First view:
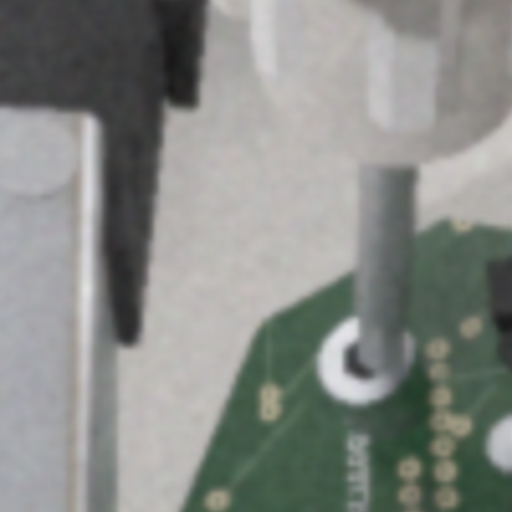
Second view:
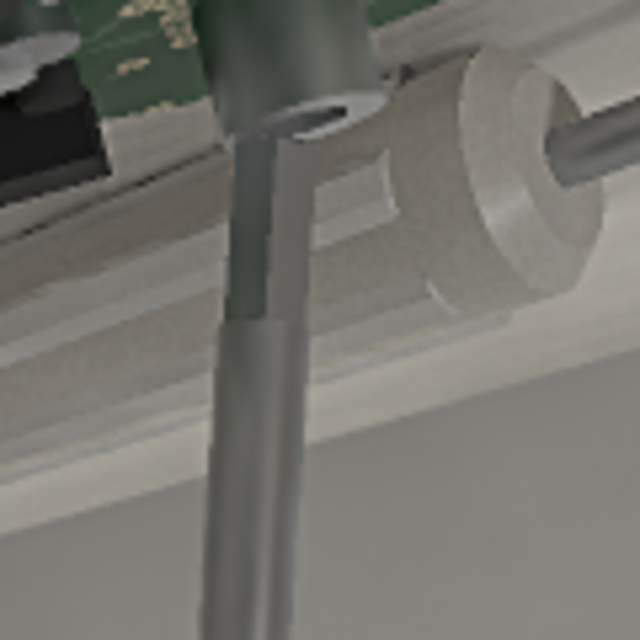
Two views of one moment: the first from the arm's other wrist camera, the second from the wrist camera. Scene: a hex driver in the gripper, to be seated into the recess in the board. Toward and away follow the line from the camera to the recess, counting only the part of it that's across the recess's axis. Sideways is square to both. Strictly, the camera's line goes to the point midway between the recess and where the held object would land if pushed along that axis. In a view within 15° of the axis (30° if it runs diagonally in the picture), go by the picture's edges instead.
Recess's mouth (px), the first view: [366, 357]
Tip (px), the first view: [381, 350]
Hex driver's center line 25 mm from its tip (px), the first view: [386, 224]
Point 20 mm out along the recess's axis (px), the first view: [300, 238]
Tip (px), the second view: [276, 146]
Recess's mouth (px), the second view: [304, 122]
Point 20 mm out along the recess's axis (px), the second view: [393, 483]
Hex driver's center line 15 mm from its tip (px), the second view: [258, 422]
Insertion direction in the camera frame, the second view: [-0.25, -0.97, -0.06]
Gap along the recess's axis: 0.8 mm
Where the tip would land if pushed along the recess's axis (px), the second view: [272, 131]
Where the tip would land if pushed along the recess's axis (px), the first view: [384, 355]

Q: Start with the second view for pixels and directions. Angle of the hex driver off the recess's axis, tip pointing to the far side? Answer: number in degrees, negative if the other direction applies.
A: 8

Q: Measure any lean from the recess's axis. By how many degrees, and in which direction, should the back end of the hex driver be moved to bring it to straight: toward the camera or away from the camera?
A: 8°, away from the camera

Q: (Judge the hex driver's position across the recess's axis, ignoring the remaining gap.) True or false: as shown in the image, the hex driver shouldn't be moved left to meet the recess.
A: True

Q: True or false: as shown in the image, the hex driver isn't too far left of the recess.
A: False

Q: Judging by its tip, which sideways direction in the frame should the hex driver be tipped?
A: Left

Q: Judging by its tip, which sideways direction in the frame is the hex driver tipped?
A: Right

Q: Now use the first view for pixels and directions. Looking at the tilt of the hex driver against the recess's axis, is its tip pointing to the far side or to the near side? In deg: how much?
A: 14° to the far side

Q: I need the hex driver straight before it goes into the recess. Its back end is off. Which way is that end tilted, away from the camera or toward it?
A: Toward the camera.
